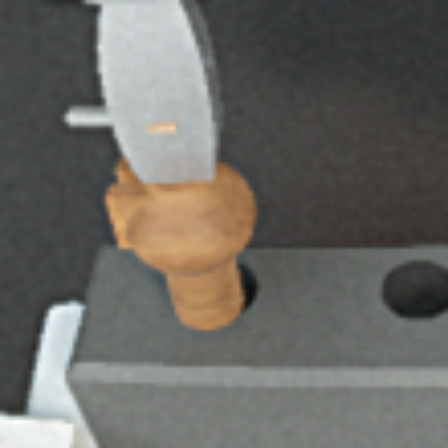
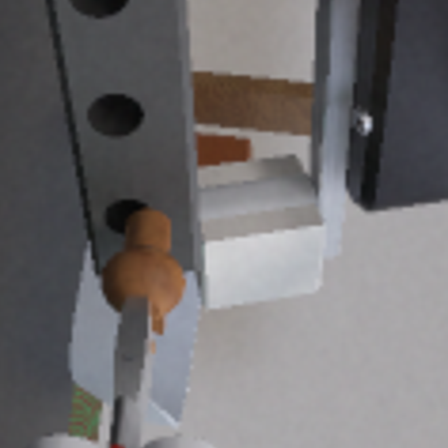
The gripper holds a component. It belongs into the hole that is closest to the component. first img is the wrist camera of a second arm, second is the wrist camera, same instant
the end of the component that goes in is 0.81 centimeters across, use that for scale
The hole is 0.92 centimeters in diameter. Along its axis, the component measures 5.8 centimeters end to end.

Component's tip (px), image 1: (209, 305)
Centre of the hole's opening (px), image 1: (220, 289)
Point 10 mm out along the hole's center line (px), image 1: (206, 233)
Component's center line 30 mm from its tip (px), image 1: (162, 89)
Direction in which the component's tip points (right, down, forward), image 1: [0.03, 0.82, 0.58]
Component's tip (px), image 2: (149, 224)
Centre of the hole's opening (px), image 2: (128, 217)
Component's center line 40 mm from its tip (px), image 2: (128, 413)
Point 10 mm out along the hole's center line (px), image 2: (129, 258)
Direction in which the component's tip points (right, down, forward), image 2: [0.11, -0.76, 0.65]
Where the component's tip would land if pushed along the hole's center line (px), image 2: (149, 218)
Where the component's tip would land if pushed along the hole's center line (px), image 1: (211, 313)
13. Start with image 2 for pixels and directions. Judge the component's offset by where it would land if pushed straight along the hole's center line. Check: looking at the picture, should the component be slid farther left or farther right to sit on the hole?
Farther left
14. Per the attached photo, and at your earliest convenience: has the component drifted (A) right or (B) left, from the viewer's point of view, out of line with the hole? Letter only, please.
A
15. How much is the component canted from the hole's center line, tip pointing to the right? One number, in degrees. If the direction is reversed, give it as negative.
5
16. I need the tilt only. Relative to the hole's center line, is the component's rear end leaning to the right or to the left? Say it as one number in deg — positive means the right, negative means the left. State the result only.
-5
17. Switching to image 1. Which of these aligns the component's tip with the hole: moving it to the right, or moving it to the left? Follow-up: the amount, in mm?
Right, 2 mm
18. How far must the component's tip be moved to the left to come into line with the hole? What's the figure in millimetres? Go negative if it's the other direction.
-2
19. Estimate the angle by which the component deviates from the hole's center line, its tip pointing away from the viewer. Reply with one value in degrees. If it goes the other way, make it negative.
-5
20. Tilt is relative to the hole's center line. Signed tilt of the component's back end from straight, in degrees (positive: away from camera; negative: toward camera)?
+5°
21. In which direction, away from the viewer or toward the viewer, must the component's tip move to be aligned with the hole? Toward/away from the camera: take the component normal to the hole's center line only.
Away
